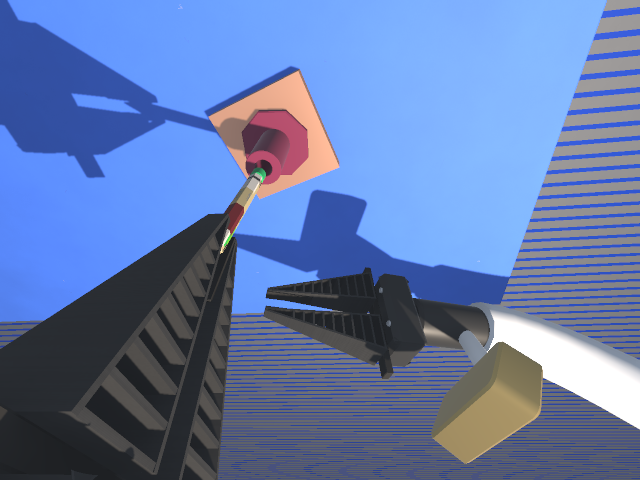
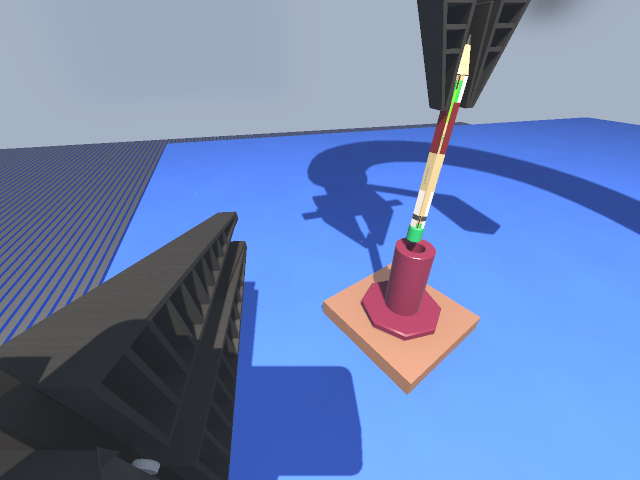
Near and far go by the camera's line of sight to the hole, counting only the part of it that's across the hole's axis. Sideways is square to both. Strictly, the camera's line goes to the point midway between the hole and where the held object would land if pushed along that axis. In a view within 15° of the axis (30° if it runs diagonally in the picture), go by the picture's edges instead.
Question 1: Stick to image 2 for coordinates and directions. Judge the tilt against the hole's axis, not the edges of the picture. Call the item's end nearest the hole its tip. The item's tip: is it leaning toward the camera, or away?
toward

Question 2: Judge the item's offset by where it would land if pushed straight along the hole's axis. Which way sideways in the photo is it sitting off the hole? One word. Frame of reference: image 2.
left

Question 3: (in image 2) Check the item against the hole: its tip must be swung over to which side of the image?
Right

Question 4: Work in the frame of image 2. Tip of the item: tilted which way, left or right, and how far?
2° to the left

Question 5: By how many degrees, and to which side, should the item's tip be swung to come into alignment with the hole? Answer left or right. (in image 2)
2 degrees, right
